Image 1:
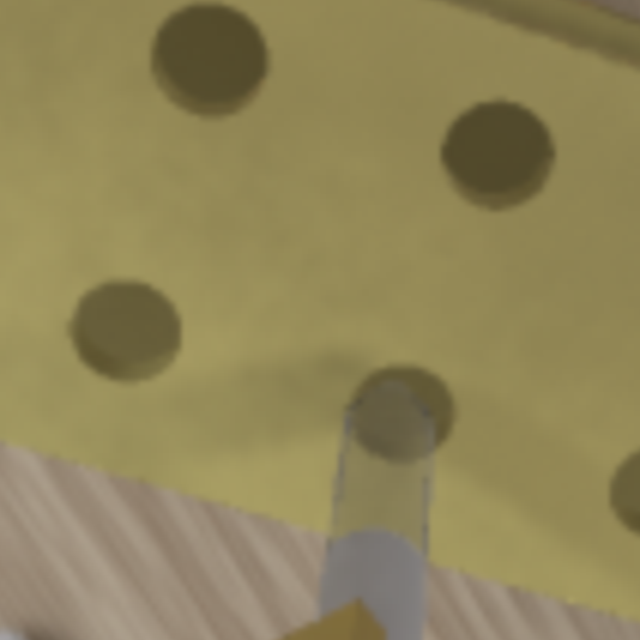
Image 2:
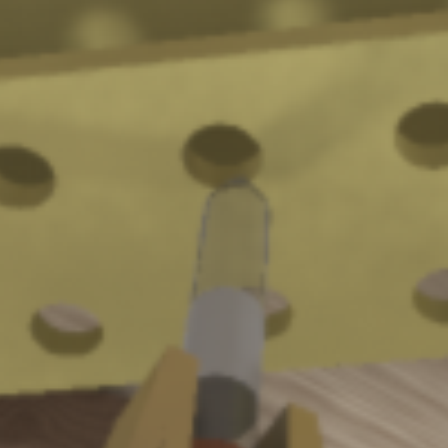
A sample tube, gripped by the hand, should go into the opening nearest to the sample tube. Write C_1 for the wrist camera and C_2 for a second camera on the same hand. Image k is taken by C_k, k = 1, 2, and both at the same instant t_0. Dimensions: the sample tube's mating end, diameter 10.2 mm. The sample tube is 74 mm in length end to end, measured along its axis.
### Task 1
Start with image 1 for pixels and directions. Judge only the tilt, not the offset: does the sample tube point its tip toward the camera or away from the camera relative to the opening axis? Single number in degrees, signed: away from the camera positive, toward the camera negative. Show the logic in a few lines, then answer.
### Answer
If it were straight, the sample tube would be seen about 23° from end-on
It's seen about 30° from end-on
Its rear end leans 30 - 23 = 7° away from the camera, so its tip points toward the camera
So: -7
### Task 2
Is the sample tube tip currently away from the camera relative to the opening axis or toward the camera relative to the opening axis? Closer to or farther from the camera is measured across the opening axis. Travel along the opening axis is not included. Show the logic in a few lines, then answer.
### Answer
Image 1: tip at (393, 388), opening at (401, 413)
Image 2: tip at (240, 183), opening at (222, 157)
Let g be the gap along the axis, d the offset away from image 1's camera, and s the offset to the right in image 1
s ≈ -0.9 mm
In image 1 it looks -3.0 mm out along the axis: 0.41 g + 0.91 d = -3.0
In image 2 it looks 3.7 mm out along the axis: 0.59 g - 0.64 d + 0.49 s = 3.7
Solving: g = 2.3 mm, d = -4.3 mm
So: toward
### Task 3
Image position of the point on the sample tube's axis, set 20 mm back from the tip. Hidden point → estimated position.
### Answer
(383, 480)
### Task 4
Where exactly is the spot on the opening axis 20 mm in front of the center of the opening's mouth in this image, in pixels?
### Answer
(406, 489)
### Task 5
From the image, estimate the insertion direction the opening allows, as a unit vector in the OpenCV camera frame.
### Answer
[-0.07, -0.36, 0.93]
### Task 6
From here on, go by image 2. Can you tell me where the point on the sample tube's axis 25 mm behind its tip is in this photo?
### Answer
(231, 270)
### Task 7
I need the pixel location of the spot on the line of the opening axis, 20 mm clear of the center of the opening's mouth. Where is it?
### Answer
(212, 237)
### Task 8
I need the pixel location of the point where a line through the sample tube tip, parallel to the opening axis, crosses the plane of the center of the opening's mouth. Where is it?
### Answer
(241, 174)
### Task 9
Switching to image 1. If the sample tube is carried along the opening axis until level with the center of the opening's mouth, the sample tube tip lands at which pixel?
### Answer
(392, 381)
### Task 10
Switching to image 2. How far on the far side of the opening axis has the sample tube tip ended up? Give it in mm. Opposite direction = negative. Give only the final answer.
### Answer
3.0
